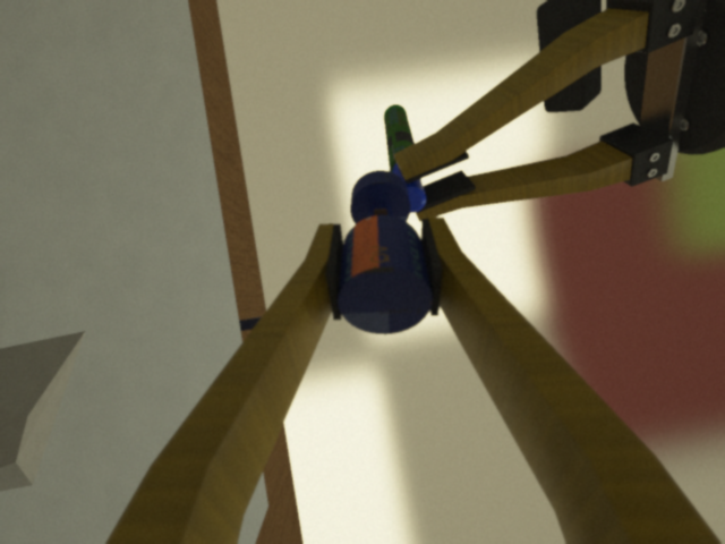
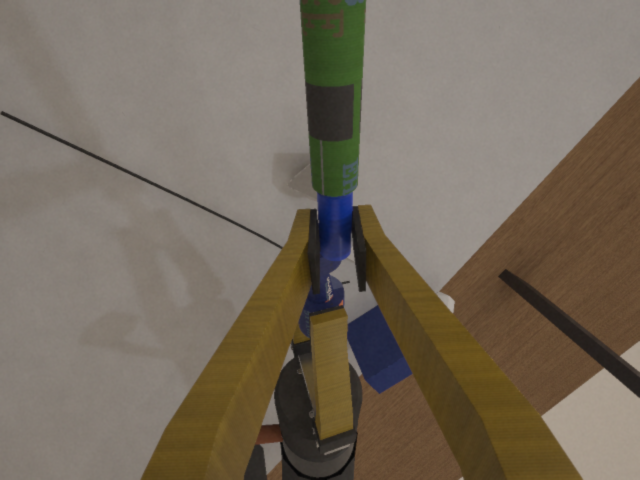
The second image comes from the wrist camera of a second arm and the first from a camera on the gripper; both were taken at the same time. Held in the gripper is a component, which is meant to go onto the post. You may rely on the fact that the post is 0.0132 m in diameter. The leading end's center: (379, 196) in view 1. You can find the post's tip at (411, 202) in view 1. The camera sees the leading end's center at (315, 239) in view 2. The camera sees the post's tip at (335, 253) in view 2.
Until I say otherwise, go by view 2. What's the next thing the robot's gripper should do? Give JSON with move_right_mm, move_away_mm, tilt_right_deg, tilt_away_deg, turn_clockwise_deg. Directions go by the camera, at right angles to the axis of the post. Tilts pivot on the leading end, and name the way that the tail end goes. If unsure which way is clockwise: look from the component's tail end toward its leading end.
{"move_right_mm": 8.6, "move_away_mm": -12.0, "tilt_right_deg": 0, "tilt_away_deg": 0, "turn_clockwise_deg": 0}
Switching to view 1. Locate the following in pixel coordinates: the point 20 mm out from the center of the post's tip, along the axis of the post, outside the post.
(416, 226)
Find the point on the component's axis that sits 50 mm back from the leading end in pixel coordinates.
(383, 270)
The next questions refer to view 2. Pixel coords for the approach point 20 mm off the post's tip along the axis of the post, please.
(335, 283)
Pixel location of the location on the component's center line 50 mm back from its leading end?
(320, 304)
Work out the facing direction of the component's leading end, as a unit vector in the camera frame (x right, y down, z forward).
[-0.04, -0.74, -0.67]
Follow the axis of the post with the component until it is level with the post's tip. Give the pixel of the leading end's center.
(315, 235)
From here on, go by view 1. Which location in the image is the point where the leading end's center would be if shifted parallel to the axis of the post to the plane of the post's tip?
(379, 194)
